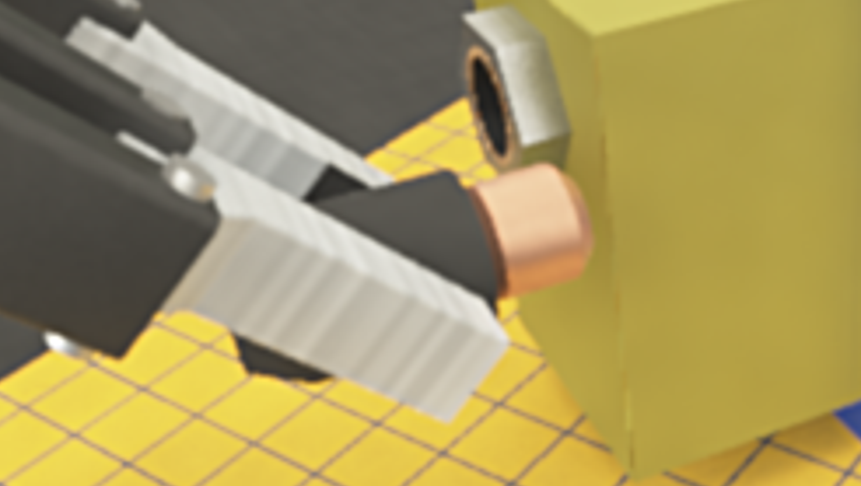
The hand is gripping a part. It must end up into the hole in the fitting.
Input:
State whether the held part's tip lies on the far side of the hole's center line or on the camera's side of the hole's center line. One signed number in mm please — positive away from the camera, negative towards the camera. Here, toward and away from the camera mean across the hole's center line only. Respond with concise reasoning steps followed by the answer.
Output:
Tip at [575, 216], hole at [489, 107]
Gap along the axis ≈ 1.1 mm
Pushed straight in, it lands at [584, 214]
Its miss has a component of 61.8 px towards the camera
Scale that way ≈ 2.08 px/mm
Offset = 61.8 / 2.08 = 29.7 mm
=> -29.7
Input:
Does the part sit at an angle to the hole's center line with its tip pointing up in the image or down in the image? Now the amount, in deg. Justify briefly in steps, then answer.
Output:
Tip at [575, 216]
10 mm back along its center line: [499, 239]
If it were straight, that would be at [499, 239]
The difference has a component of 0.0 px up in the image
At about 8.26 px/mm, that's 0.0 / 8.26 = 0.0 mm
Its back end leans asin(0.0 / 10) = 0° that way
=> 0°
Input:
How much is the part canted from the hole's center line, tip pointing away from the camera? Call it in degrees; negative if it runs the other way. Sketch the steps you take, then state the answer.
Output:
Tip at [575, 216]
10 mm back along its center line: [499, 239]
If it were straight, that would be at [499, 239]
The difference has a component of 0.0 px towards the camera
At about 2.03 px/mm, that's 0.0 / 2.03 = 0.0 mm
Its back end leans asin(0.0 / 10) = 0° that way
=> 0
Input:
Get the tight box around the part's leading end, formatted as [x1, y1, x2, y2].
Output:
[559, 176, 592, 256]
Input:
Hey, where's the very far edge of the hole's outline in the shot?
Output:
[477, 112]
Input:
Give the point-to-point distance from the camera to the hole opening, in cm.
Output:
20.1 cm
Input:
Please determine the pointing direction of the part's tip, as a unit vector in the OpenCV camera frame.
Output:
[0.91, -0.27, 0.32]
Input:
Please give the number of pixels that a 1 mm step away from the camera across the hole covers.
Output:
1.8
